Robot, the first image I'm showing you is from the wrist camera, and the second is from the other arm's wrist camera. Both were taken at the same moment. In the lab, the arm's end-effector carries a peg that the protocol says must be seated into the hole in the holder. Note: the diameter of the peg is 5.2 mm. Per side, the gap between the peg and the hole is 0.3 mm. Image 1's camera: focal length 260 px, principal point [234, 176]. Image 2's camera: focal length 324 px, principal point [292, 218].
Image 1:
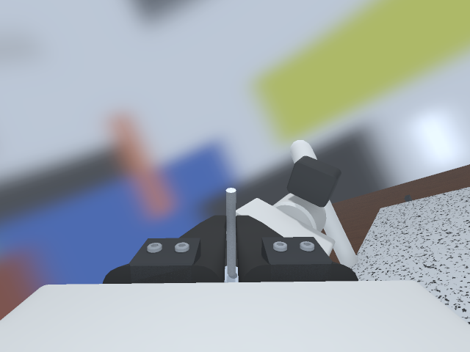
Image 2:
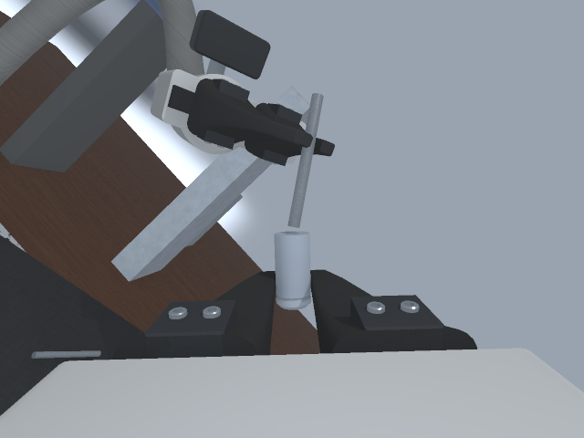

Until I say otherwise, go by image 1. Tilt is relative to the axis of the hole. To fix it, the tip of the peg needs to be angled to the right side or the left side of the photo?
It needs to be angled to the left side.

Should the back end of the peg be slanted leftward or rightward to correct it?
It should be slanted rightward.

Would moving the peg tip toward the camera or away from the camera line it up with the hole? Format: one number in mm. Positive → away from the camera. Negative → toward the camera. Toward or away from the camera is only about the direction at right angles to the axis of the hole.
+1.2

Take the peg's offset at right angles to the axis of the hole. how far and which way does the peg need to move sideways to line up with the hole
1.3 mm right

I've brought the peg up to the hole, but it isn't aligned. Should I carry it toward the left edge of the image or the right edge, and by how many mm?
The right edge, 1.3 mm

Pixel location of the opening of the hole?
[232, 274]

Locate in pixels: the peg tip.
[231, 272]

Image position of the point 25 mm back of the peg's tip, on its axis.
[231, 241]

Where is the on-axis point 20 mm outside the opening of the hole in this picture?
[240, 251]

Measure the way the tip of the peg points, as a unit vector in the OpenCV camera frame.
[0.00, 0.90, 0.44]

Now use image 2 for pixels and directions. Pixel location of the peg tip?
[293, 226]

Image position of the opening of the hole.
[291, 233]

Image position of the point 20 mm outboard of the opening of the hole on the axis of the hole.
[290, 186]

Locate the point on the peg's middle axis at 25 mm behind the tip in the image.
[303, 170]

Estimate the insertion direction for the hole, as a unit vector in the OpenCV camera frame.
[0.03, 1.00, 0.08]

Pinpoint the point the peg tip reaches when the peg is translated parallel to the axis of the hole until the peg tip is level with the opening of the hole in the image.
[293, 232]

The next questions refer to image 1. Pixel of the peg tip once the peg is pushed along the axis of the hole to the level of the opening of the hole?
[230, 275]
